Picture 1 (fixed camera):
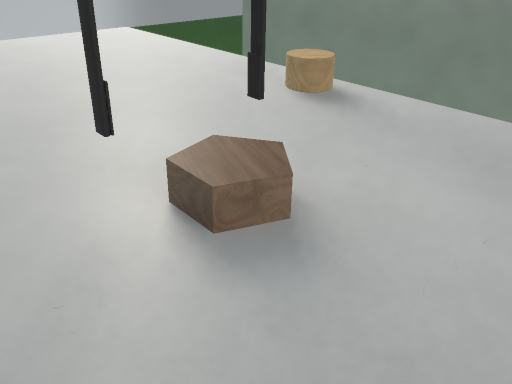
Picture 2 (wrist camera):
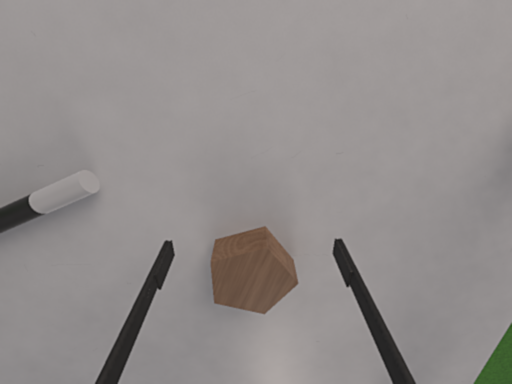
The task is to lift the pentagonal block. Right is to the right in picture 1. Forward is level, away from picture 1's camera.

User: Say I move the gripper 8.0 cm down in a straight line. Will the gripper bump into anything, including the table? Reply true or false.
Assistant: true
